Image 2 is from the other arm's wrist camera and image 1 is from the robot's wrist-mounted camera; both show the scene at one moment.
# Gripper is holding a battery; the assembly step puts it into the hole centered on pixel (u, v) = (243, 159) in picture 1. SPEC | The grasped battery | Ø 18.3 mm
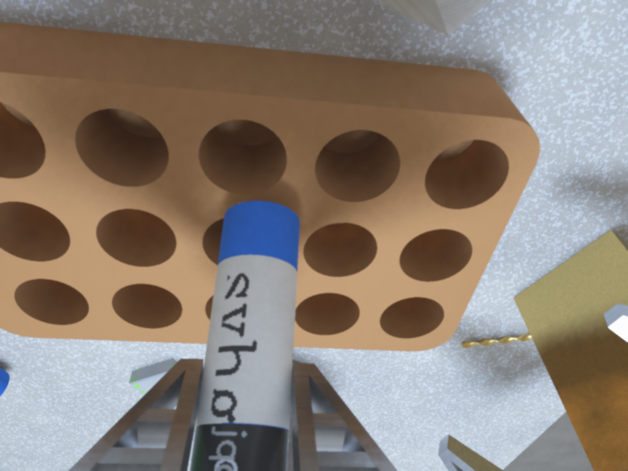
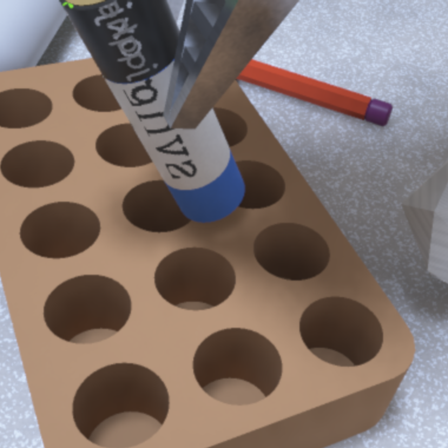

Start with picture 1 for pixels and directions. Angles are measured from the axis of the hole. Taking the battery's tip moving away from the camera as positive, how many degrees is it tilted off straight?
-21°

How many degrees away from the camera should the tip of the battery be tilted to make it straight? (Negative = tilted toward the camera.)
21°

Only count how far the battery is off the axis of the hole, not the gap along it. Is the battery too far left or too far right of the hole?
right

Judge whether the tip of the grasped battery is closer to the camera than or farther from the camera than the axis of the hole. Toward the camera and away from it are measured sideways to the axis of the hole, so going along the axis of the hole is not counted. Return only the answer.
Farther
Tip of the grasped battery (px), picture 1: [262, 219]
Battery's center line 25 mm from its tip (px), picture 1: [253, 318]
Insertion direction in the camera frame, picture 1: [-0.04, -0.65, 0.76]
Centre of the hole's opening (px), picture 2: [250, 183]
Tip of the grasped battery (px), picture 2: [212, 195]
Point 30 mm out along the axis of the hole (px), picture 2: [260, 93]
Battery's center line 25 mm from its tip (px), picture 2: [179, 129]
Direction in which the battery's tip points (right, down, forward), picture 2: [0.26, 0.51, 0.82]
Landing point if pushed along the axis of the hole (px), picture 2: [211, 207]
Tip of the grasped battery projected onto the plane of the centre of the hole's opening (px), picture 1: [263, 208]

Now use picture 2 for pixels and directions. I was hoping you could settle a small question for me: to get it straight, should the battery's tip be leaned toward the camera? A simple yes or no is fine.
Yes

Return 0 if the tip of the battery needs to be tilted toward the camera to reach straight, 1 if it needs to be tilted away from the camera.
0
